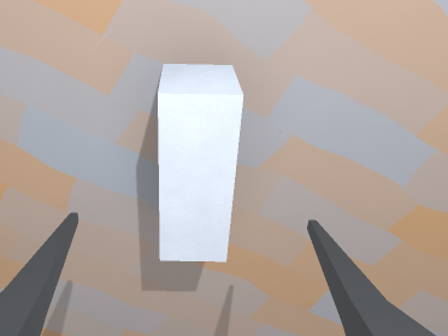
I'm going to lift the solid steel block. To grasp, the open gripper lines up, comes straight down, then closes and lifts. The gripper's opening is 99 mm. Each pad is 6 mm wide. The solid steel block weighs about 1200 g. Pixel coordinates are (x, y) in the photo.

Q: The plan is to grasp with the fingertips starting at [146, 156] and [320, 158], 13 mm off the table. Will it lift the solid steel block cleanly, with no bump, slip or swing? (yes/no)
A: yes
